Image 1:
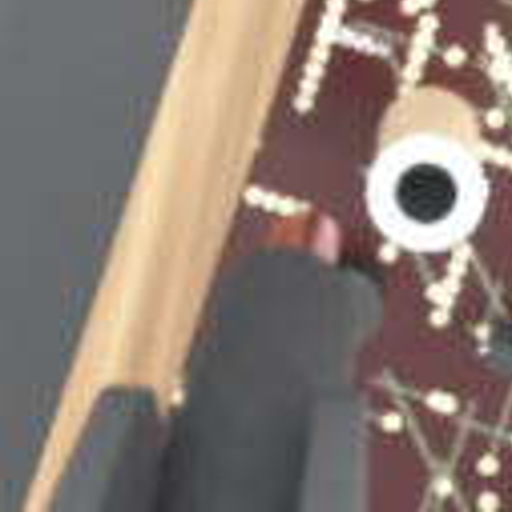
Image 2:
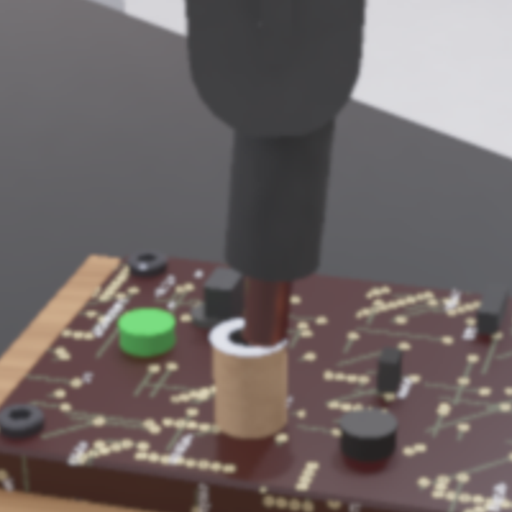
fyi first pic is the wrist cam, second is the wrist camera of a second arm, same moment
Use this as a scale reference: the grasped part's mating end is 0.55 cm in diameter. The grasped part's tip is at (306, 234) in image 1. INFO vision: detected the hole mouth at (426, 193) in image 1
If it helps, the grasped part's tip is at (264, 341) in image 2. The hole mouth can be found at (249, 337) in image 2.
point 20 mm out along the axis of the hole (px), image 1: (419, 314)
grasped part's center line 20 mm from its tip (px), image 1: (266, 394)
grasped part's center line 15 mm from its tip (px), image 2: (274, 228)
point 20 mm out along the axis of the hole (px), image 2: (247, 189)
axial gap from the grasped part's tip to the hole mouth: 5 mm
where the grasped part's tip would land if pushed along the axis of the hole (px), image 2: (264, 374)
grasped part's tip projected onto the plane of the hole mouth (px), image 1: (311, 209)
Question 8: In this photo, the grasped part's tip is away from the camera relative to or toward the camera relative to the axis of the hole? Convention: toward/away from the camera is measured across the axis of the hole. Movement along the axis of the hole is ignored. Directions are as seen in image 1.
away
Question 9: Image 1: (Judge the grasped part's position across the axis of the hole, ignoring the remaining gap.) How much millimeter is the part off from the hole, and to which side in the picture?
9 mm to the left
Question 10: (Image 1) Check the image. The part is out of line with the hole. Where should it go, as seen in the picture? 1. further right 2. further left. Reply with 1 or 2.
1
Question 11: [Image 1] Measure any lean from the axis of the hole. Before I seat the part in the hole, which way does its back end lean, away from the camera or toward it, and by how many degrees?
Away from the camera, by 5 degrees.
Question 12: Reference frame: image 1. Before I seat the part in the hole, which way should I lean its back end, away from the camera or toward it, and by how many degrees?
Toward the camera, by 5 degrees.
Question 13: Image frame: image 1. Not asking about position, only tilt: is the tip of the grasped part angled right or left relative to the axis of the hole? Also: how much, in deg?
1° right
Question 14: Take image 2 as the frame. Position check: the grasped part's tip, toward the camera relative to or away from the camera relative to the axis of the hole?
toward
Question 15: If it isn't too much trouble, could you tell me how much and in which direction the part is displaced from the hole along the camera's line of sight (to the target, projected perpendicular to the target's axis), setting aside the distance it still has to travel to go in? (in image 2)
10 mm toward the camera
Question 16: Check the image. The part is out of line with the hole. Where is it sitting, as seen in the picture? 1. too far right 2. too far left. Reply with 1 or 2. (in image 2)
1
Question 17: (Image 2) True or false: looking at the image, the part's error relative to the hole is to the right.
True
